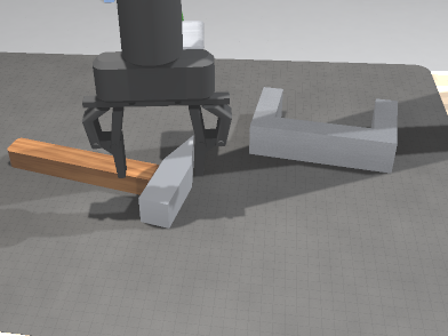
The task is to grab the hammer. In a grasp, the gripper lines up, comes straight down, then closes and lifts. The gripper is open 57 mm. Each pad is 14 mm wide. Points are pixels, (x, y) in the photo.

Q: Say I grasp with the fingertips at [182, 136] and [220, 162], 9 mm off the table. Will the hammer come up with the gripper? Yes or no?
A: No
